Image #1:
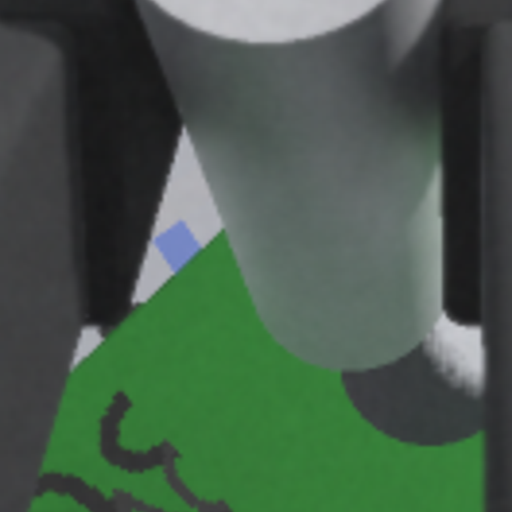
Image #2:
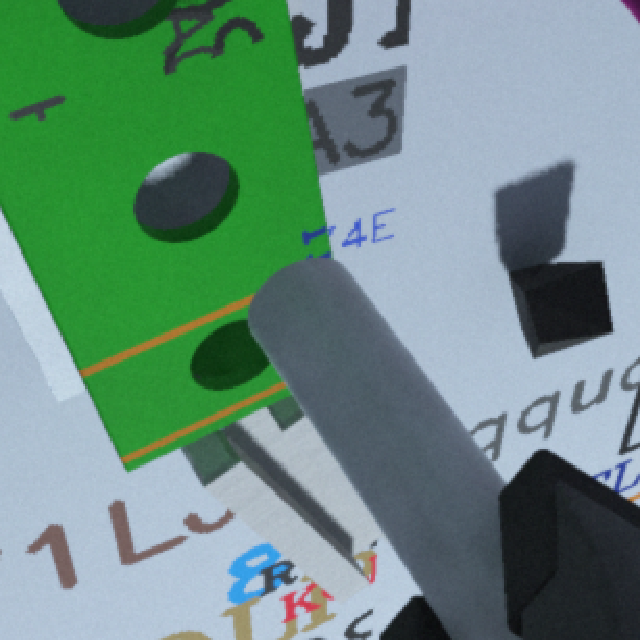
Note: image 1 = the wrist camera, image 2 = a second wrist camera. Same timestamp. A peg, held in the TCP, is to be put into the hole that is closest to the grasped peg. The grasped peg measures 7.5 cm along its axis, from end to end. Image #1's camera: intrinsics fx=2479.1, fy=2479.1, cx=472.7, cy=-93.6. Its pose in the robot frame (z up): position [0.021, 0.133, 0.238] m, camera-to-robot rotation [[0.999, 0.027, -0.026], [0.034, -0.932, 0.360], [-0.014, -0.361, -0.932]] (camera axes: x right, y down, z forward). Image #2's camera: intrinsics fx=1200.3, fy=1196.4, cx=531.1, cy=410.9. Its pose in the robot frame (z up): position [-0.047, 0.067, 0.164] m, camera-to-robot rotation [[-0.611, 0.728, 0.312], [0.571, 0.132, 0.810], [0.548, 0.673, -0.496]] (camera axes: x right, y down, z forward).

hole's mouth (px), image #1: (431, 351)
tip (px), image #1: (350, 269)
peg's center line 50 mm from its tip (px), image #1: (307, 58)
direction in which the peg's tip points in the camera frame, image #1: [0.00, 0.36, 0.93]
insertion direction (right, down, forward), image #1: [0.01, 0.36, 0.93]
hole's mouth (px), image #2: (187, 198)
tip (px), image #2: (301, 302)
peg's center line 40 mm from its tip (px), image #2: (459, 529)
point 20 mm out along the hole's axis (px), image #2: (248, 285)
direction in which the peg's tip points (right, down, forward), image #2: [-0.54, -0.68, 0.49]
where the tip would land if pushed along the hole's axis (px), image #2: (206, 171)
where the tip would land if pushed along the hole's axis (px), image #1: (372, 348)
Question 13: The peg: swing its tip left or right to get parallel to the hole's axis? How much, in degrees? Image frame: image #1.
right, 1°
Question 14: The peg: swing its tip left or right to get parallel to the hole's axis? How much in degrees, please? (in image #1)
right, 1°
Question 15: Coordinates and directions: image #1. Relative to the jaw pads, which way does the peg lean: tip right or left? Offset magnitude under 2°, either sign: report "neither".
neither
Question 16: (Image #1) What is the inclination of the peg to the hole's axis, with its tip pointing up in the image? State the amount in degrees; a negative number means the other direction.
0
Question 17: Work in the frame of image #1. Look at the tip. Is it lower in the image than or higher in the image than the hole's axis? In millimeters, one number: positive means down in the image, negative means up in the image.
0
